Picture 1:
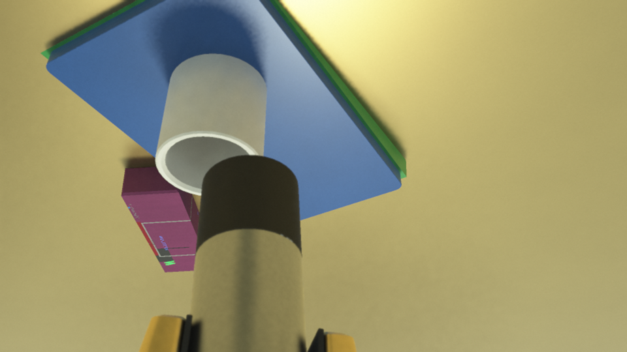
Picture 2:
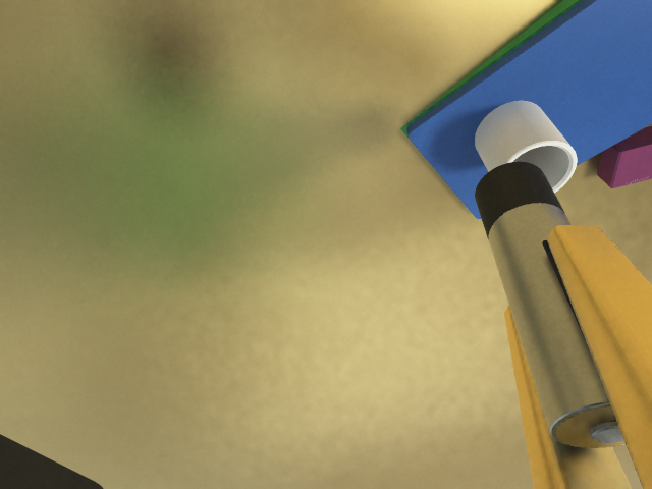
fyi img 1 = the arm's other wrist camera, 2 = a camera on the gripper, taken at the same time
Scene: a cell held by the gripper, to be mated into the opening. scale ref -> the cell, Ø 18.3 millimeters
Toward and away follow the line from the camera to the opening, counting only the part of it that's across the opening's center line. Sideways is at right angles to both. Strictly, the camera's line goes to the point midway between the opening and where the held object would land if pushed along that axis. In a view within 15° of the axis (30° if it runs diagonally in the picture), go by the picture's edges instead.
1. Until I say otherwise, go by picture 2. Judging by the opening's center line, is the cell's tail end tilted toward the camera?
yes

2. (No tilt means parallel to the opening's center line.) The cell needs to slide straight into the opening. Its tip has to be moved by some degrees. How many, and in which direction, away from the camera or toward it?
5 degrees, toward the camera.

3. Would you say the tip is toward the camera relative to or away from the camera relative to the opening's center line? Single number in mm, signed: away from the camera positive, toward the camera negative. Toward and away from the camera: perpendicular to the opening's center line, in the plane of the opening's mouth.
-18

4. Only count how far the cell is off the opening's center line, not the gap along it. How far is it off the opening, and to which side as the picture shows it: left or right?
8 mm to the left

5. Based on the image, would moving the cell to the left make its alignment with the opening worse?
Yes
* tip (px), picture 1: x=250, y=186
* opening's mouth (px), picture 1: x=209, y=167
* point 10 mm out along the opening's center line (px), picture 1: x=205, y=203
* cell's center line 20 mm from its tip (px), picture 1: x=248, y=274
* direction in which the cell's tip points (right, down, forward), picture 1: [-0.05, -0.73, 0.68]
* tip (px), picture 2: x=509, y=189
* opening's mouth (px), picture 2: x=536, y=174
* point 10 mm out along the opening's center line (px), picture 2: x=550, y=194
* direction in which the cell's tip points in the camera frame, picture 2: [0.04, -0.70, 0.72]
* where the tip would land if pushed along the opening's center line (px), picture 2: x=489, y=153
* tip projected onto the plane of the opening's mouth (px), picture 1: x=255, y=121
